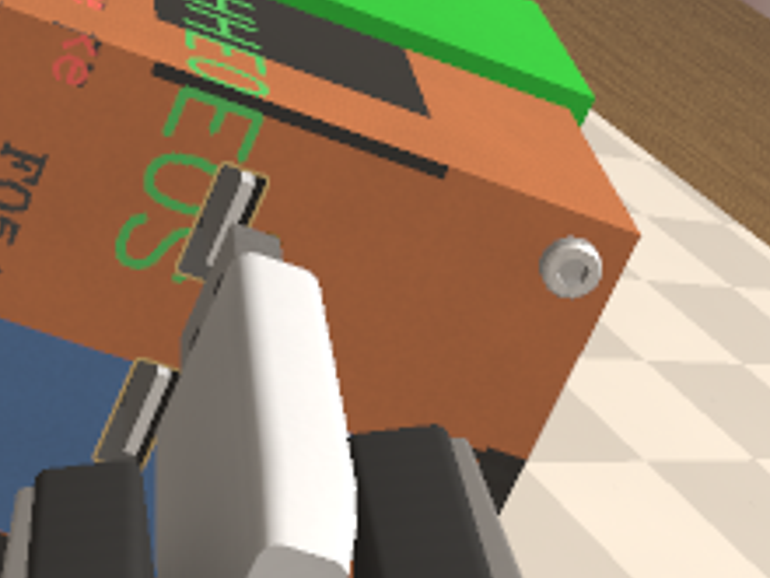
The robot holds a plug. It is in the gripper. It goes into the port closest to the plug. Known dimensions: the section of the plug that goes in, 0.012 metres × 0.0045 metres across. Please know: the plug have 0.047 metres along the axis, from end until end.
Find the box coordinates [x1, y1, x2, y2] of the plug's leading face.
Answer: [178, 220, 280, 356]
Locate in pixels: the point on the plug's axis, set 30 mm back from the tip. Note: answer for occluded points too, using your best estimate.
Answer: [248, 490]
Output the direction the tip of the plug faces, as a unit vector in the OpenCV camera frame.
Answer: [-0.07, -0.31, 0.95]
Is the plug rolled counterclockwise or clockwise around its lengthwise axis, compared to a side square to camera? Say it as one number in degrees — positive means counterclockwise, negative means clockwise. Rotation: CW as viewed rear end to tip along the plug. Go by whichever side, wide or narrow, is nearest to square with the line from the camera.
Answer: -27
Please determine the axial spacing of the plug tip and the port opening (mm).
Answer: 24.6 mm
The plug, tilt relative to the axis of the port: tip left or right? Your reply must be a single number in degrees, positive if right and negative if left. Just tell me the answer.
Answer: 0
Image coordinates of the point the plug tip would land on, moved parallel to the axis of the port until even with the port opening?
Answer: [217, 171]
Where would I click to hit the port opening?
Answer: [222, 225]
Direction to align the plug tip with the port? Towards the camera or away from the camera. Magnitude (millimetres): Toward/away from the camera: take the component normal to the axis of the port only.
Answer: Away, 5.8 mm
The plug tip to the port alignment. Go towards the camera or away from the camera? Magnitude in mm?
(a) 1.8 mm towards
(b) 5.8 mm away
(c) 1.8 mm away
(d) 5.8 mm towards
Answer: b
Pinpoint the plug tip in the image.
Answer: [229, 289]
